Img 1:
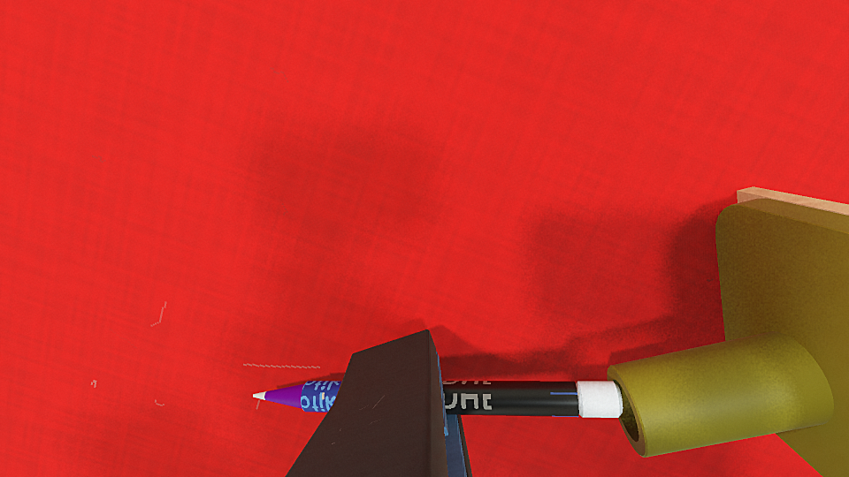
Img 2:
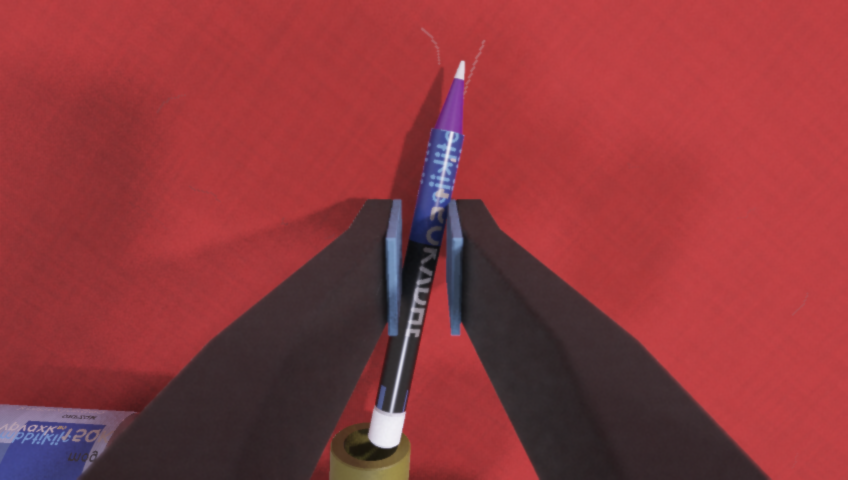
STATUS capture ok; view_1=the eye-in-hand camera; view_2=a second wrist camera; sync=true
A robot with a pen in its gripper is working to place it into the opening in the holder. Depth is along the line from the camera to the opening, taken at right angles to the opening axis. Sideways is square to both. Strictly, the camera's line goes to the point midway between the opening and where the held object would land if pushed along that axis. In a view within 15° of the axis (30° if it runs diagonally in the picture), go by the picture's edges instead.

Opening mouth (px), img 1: (624, 409)
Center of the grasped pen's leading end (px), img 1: (619, 399)
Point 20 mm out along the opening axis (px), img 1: (546, 425)
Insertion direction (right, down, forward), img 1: [0.96, -0.24, -0.10]
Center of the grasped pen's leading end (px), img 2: (383, 441)
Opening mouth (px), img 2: (370, 444)
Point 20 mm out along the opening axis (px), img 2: (373, 378)
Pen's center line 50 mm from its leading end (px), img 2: (419, 266)
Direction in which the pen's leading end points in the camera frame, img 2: [-0.20, 0.97, 0.12]
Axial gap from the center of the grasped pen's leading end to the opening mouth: 0.8 mm
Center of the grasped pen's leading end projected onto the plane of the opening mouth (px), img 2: (383, 444)
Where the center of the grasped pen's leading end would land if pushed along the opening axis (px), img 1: (622, 398)

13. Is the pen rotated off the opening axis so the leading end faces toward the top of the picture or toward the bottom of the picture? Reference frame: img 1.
Down

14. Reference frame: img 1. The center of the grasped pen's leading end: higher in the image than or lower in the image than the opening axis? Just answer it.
Higher

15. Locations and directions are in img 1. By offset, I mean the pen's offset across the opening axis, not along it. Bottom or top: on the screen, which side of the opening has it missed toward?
top

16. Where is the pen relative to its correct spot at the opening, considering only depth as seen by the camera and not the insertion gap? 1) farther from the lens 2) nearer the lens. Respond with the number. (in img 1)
2

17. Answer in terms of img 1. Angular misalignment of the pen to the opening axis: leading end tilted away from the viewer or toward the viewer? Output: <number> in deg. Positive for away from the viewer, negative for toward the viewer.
-1.2

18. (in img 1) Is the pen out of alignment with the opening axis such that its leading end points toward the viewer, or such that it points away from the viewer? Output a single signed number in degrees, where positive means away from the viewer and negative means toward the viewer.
-1.2
